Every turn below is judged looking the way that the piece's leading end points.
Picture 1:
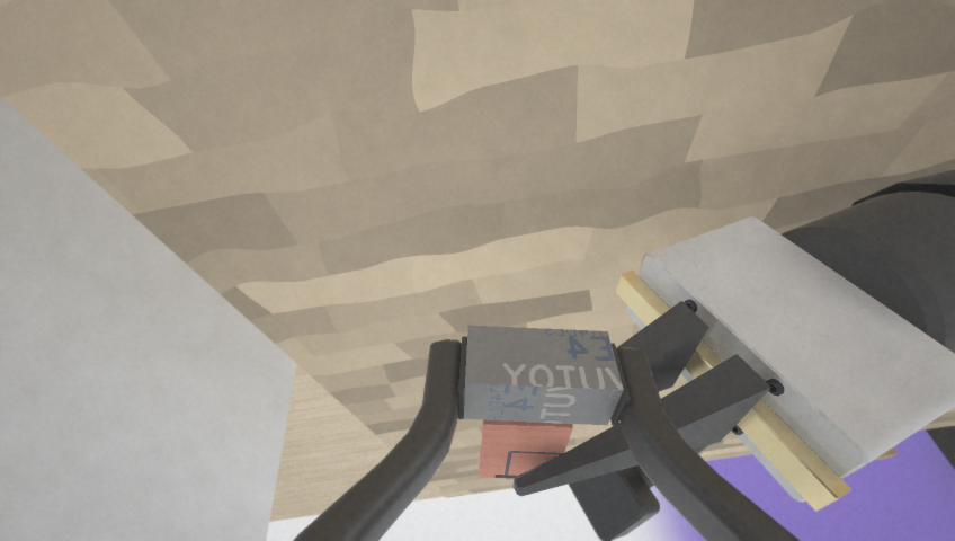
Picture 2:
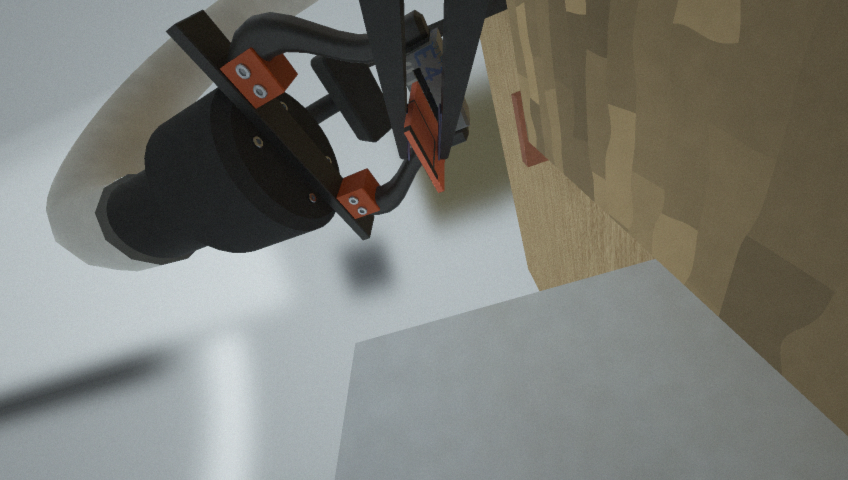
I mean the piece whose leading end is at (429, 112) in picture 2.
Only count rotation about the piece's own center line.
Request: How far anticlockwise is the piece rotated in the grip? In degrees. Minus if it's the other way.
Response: 26
